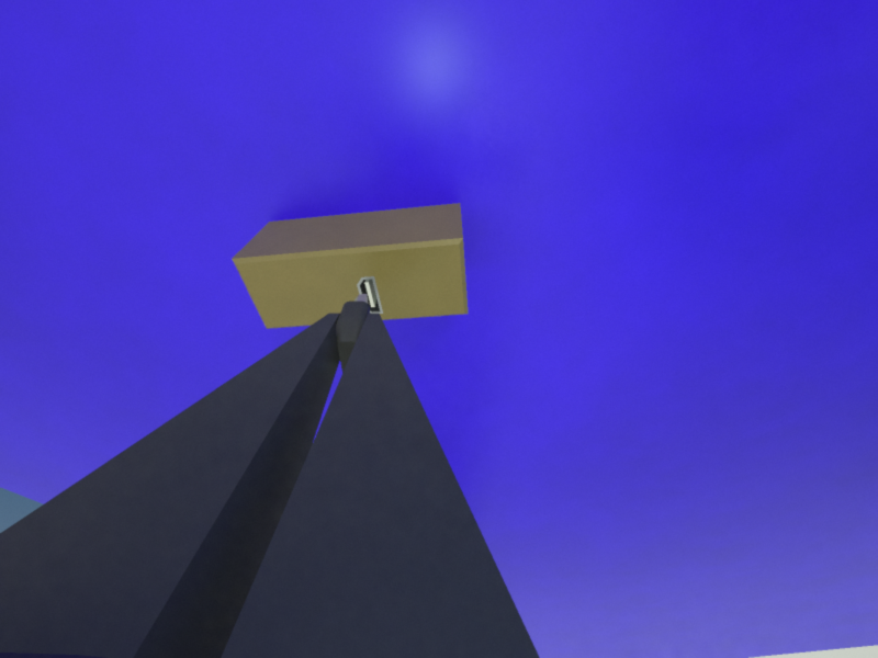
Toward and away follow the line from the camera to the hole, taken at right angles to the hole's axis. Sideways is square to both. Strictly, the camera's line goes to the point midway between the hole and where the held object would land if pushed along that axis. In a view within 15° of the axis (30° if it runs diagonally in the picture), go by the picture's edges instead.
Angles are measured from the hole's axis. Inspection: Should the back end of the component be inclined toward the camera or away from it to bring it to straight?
The back end should be inclined 7° away from the camera.
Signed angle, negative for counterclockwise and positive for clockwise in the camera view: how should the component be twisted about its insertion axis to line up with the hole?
-6°
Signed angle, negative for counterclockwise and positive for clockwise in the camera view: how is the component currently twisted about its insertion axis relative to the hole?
6°
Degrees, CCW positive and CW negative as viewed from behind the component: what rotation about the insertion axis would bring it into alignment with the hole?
6°
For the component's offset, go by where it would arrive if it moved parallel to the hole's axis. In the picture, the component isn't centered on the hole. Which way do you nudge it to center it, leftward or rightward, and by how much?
Rightward, 0.7 mm
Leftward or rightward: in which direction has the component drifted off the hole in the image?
Leftward
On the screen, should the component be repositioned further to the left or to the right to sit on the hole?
It should be repositioned further to the right.
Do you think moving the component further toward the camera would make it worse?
Yes
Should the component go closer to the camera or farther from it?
Farther
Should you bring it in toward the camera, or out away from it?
Out away from it
